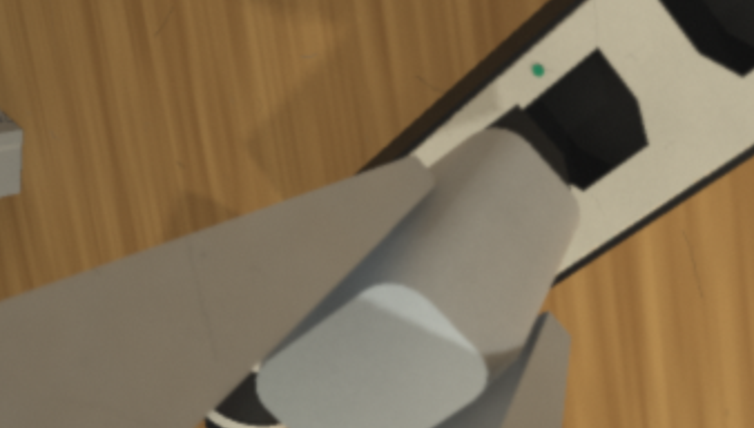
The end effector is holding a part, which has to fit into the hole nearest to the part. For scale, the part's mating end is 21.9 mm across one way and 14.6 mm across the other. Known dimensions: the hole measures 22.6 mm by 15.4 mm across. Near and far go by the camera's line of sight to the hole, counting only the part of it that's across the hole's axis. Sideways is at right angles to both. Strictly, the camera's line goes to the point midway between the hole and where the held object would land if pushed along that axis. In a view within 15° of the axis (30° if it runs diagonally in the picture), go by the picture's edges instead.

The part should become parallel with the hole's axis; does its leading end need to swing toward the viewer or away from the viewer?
Toward
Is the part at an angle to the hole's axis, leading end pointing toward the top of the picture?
Yes
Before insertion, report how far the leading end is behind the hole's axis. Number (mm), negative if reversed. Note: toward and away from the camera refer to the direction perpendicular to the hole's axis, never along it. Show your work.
Leading end at (494, 190), hole at (583, 127)
Gap along the axis ≈ 20.4 mm
Pushed straight in, it lands at (579, 129)
Its miss has a component of 4.7 px away from the viewer
Scale that way ≈ 5.14 px/mm
Offset = 4.7 / 5.14 = 0.9 mm
So: +0.9
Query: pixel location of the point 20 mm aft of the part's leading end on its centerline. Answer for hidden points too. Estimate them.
(446, 263)
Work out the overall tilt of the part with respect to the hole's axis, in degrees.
21
